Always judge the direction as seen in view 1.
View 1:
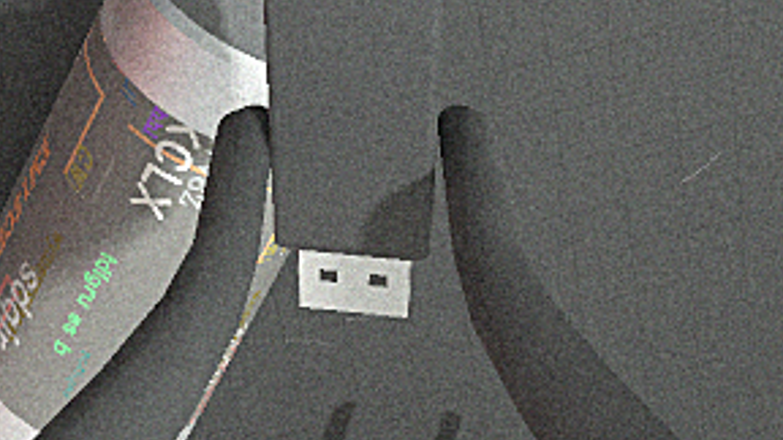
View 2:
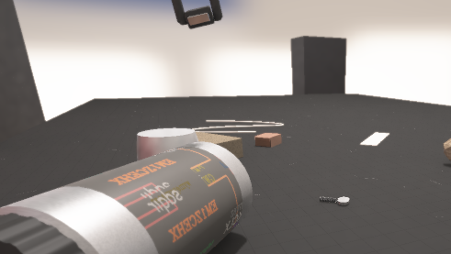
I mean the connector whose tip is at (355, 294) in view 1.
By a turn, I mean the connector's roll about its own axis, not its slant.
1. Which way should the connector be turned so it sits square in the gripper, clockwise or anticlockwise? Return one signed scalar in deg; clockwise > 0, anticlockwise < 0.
-6
